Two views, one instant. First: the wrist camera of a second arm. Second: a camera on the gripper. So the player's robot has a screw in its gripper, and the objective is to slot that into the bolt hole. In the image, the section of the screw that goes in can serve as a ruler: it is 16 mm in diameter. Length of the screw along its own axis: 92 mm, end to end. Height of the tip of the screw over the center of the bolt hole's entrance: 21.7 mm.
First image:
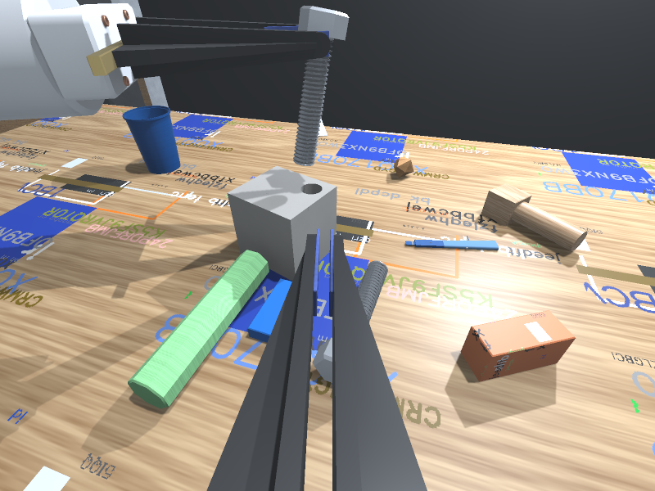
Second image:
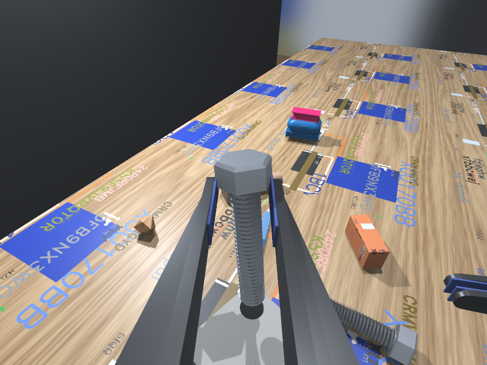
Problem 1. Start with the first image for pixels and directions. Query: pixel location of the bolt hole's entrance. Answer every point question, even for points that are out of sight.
x=311, y=188

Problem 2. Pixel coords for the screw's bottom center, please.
x=303, y=162

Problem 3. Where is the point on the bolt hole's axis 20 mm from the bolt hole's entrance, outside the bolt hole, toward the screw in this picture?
x=310, y=164

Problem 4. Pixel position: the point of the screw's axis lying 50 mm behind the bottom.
x=314, y=88

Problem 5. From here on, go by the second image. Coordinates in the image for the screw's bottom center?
x=252, y=296

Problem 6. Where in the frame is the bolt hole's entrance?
x=251, y=307

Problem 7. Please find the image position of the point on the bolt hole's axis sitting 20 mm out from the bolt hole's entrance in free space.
x=253, y=290

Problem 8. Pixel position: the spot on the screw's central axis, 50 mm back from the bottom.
x=247, y=230

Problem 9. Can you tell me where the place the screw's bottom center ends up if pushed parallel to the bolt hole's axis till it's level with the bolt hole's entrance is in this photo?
x=251, y=314

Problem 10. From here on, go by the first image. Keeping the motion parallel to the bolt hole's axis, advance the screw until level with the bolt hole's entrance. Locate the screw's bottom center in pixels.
x=305, y=188

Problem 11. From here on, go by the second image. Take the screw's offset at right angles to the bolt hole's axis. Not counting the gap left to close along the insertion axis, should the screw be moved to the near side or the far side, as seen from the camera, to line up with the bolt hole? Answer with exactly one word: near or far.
far

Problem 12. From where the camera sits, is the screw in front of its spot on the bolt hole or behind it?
in front

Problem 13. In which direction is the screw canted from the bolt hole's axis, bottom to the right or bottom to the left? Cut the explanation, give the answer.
right

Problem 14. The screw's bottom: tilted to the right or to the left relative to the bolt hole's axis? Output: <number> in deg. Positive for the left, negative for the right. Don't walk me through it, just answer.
-6

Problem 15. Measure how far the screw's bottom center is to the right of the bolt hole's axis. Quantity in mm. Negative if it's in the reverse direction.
-0.2

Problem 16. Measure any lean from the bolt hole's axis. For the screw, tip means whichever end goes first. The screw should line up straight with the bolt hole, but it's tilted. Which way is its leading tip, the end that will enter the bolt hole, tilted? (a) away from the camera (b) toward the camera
b

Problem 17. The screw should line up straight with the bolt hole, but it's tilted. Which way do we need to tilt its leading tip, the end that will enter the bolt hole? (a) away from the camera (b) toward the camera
a

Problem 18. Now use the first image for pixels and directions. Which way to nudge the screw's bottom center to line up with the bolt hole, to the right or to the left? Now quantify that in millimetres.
right, 4.8 mm
